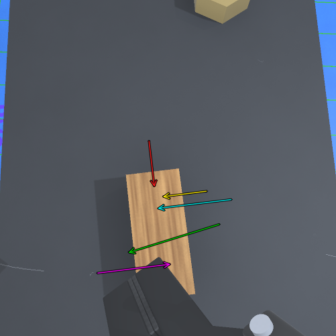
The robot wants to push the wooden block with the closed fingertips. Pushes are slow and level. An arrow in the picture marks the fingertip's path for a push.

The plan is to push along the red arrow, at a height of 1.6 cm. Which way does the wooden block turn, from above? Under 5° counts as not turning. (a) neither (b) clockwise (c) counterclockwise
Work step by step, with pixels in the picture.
The push goes from (148, 140) to (154, 185).
In the picture, it goes mostly down.
The center of mass is at (160, 233).
The push's line passes through the center of mass.
Pushing down, through the center of mass, slides it with almost no turn.
Answer: a
